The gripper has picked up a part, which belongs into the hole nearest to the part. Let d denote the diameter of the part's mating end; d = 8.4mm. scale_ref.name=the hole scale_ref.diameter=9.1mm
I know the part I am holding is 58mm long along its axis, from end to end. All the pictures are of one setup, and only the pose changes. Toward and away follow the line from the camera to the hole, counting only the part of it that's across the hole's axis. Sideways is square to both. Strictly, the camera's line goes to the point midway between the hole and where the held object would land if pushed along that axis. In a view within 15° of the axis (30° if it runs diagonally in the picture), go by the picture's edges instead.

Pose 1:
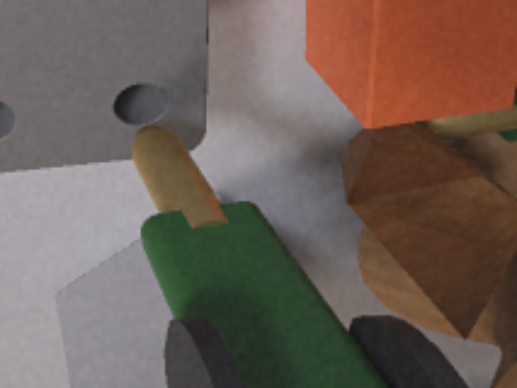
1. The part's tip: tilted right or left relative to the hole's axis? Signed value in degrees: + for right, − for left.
-5

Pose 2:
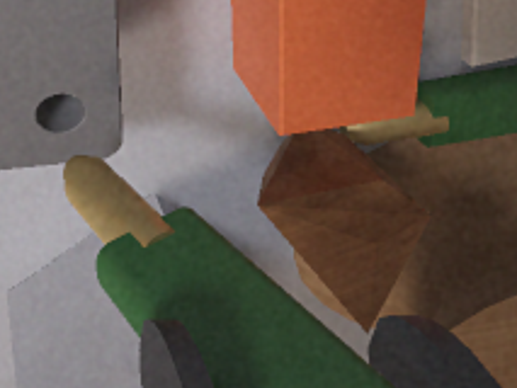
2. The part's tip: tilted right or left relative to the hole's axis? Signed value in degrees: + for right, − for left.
-22
